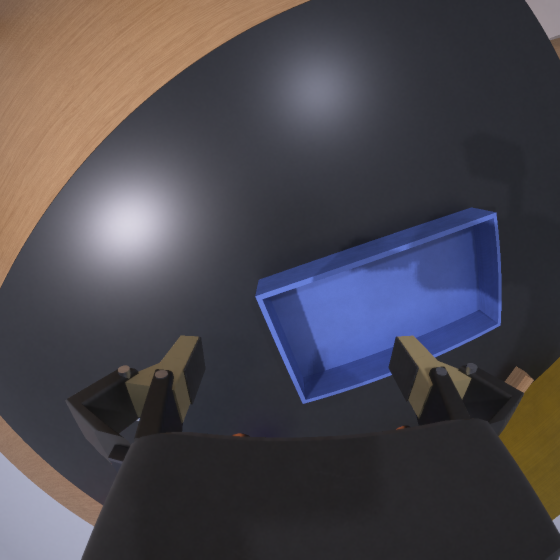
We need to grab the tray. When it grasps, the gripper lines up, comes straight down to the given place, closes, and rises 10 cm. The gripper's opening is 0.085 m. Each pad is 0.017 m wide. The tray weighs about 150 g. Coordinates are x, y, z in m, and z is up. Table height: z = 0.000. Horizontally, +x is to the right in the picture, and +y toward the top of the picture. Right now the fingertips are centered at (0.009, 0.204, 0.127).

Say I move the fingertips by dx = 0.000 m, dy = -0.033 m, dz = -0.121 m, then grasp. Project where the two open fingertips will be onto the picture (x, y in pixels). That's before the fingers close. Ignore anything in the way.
(240, 307) and (337, 308)

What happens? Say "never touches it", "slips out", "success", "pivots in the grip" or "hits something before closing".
success
